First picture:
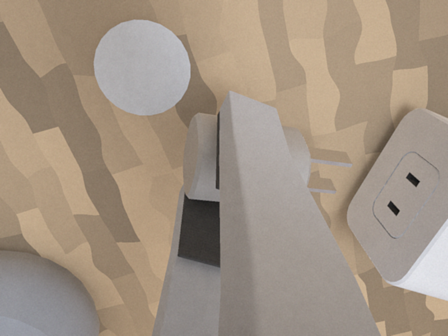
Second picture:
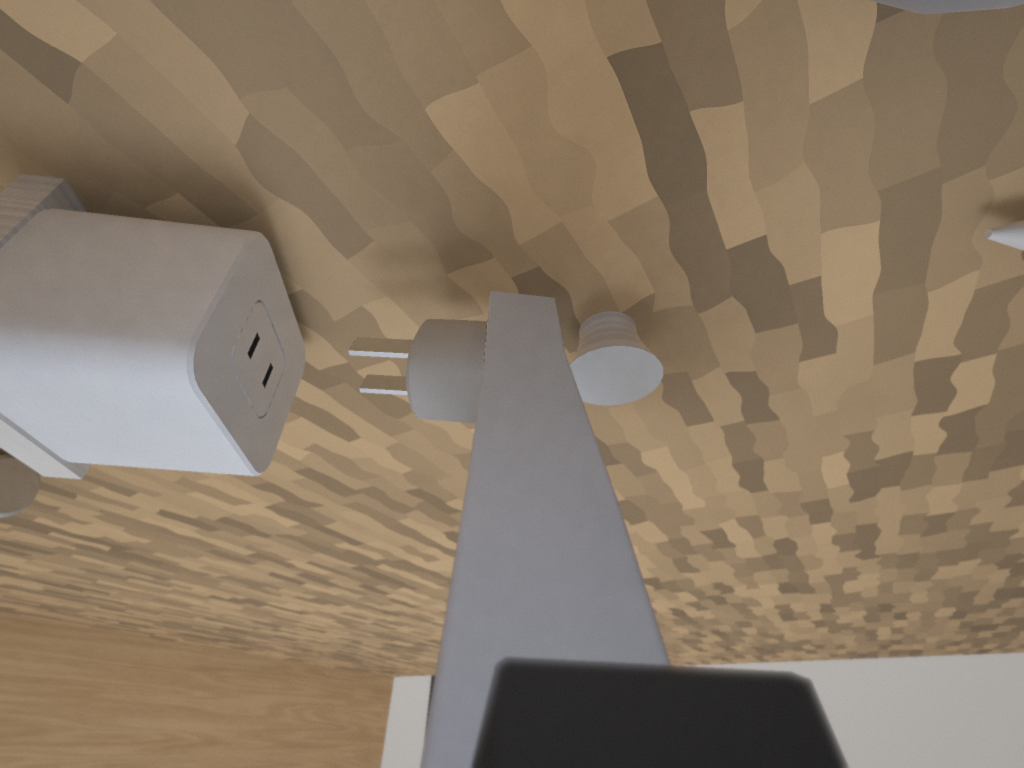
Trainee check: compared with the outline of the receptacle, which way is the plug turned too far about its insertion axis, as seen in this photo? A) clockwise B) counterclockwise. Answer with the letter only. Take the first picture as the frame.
A
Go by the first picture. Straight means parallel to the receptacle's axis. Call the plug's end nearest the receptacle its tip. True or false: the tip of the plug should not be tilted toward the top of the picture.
True
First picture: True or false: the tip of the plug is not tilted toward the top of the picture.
False
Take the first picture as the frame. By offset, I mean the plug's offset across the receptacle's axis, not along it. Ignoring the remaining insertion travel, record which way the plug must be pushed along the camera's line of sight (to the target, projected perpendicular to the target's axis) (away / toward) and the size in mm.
Toward, 1.3 mm
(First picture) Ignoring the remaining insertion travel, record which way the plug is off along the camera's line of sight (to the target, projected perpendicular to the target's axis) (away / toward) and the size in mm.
Away, 1.3 mm
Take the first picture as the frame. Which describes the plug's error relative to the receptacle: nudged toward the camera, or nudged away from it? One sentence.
It's nudged away from the camera.
